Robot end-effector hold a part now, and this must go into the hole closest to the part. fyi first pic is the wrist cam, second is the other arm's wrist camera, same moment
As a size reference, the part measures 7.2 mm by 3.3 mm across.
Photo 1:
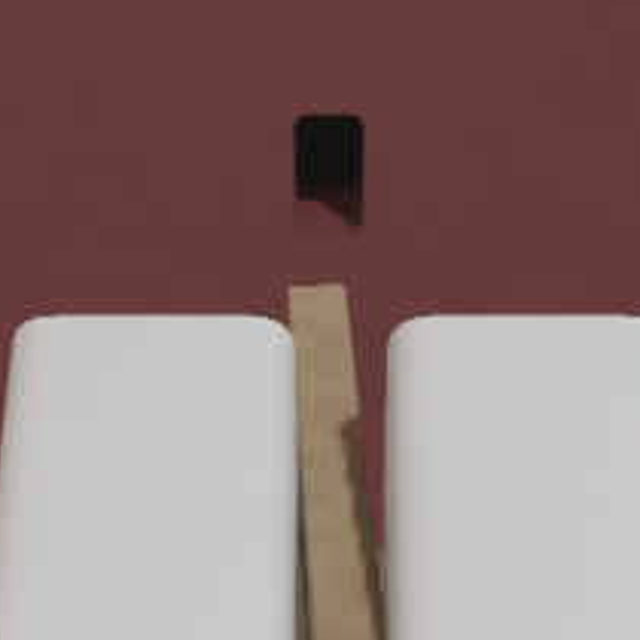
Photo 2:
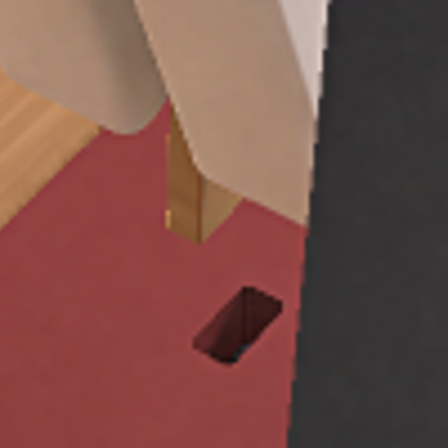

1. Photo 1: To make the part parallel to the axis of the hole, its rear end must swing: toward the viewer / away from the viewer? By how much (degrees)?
0°
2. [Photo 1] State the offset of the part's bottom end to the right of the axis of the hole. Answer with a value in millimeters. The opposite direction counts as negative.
-0.6
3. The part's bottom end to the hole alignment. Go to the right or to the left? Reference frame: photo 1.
Right
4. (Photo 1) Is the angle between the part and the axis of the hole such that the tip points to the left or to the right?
Left
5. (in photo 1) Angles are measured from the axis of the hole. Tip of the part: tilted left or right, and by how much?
Left by 3°
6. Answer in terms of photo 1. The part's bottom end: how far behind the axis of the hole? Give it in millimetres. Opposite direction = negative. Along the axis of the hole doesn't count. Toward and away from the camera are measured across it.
2.8
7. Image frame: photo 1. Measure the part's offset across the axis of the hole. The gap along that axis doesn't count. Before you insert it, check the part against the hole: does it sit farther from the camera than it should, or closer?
Farther
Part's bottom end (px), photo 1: (316, 341)
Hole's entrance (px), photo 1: (328, 176)
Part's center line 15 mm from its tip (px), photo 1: (329, 481)
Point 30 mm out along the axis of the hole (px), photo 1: (326, 426)
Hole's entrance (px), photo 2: (238, 325)
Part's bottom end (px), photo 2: (208, 208)
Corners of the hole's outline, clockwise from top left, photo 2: (245, 282), (288, 304), (230, 368), (187, 345)
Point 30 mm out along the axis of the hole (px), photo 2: (234, 62)
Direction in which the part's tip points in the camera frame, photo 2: [-0.09, 0.77, 0.64]
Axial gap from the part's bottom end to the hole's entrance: 15.9 mm
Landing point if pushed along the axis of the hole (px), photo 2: (211, 343)
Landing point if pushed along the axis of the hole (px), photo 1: (318, 217)
